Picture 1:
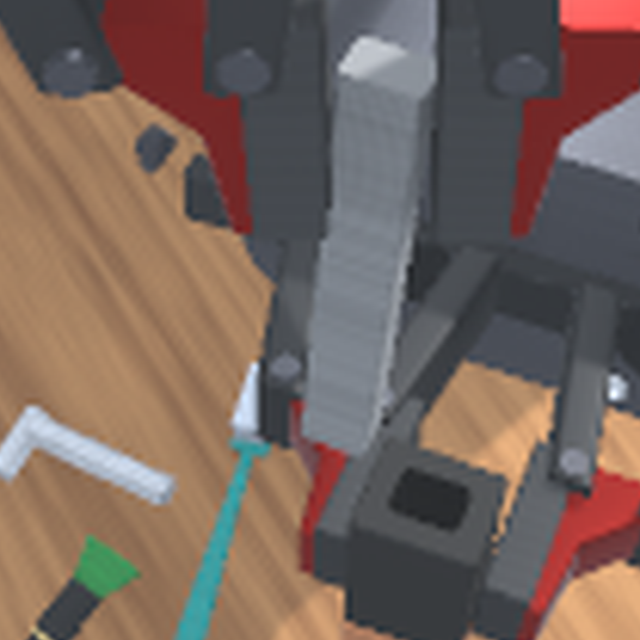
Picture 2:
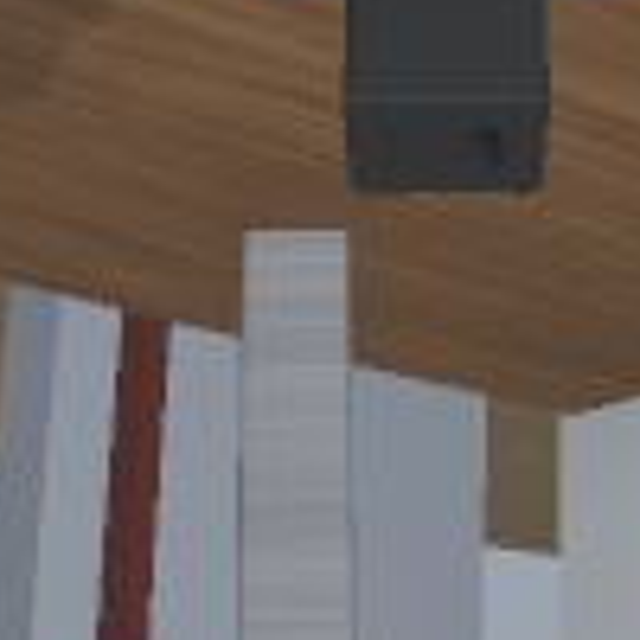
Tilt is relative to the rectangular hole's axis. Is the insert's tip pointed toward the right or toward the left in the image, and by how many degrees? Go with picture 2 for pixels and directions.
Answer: Toward the left, 2.5°
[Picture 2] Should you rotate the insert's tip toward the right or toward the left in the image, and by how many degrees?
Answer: Toward the right, 2.5°
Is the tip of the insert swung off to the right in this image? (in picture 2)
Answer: No.
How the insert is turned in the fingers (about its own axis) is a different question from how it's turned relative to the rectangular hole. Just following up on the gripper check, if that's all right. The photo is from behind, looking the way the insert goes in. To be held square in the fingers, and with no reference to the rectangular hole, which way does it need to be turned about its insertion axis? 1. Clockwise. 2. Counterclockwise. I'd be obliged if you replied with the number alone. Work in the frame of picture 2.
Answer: 2
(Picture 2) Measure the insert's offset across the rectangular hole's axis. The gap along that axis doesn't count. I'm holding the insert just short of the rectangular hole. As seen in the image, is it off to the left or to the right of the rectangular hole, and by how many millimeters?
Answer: To the left, 13 mm
